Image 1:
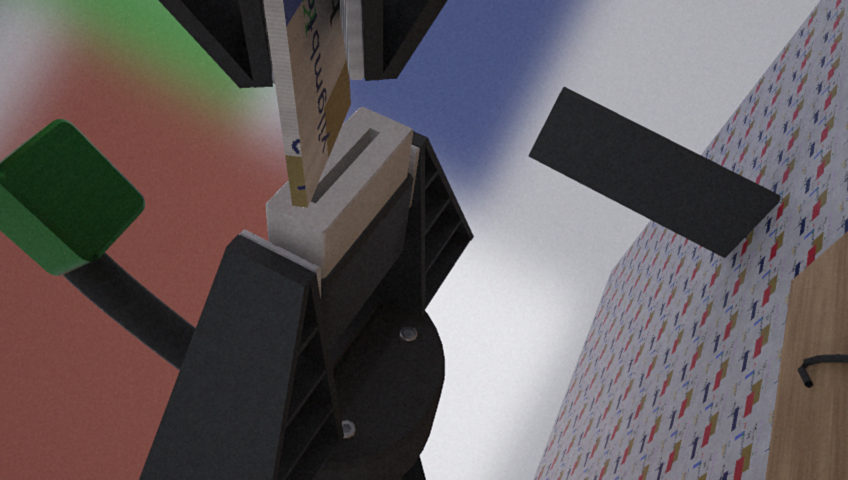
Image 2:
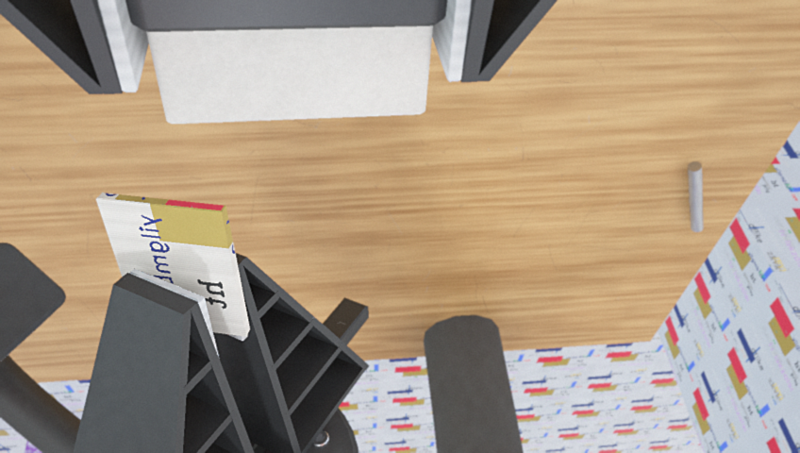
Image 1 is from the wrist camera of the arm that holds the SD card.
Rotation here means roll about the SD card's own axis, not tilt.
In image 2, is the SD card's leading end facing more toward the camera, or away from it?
toward

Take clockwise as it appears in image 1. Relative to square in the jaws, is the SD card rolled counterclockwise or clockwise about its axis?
clockwise
